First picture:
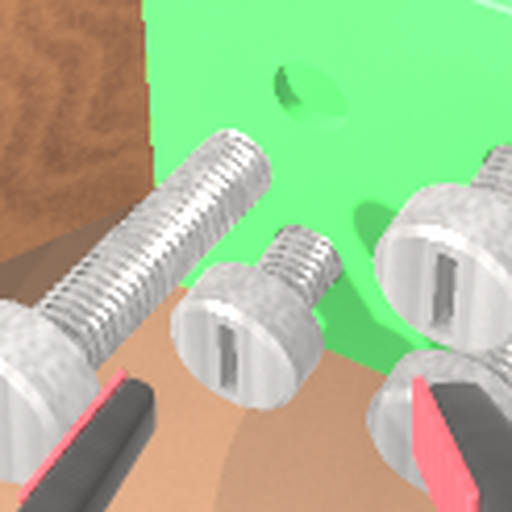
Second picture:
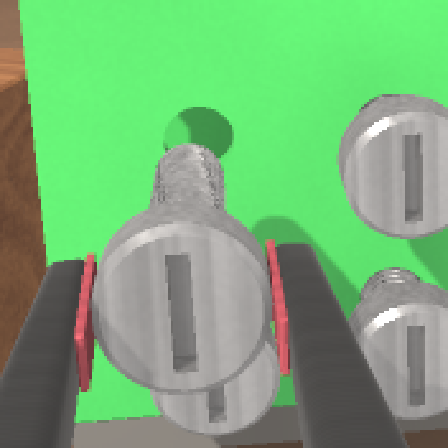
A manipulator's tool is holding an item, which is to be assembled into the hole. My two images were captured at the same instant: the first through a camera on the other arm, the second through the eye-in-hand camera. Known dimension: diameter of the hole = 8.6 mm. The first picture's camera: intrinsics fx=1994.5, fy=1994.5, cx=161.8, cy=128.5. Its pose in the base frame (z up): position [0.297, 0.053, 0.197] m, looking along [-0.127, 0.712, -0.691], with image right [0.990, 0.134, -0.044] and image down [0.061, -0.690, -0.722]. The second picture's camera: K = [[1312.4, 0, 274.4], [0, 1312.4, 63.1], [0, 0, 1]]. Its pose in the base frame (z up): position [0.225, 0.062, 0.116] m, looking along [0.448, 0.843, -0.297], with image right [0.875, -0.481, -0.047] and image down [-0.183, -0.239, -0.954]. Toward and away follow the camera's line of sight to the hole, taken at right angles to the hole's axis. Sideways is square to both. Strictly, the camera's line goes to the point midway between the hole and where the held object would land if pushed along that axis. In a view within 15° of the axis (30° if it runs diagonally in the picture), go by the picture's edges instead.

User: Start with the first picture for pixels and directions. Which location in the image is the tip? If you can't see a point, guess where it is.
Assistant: [240, 162]
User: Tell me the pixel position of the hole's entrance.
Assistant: [309, 97]
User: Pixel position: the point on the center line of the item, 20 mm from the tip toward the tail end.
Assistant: [123, 279]
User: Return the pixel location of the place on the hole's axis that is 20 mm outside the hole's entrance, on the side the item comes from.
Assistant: [205, 223]
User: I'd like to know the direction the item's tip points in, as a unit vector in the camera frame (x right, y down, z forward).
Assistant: [0.55, -0.52, 0.65]
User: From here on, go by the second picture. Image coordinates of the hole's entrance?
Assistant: [199, 140]
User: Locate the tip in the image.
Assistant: [189, 175]
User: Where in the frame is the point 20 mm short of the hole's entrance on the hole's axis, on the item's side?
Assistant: [202, 205]
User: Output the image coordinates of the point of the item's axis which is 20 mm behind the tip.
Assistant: [186, 233]
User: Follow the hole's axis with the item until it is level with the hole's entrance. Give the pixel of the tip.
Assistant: [188, 140]
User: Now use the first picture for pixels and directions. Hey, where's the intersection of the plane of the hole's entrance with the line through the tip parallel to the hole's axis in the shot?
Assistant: [298, 92]
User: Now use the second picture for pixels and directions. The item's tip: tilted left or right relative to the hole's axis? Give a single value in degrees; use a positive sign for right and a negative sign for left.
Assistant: 1
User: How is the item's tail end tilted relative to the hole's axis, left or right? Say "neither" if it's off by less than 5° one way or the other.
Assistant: neither
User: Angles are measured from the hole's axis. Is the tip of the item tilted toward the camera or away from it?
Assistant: away
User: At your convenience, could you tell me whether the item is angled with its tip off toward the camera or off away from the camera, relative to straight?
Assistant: Away
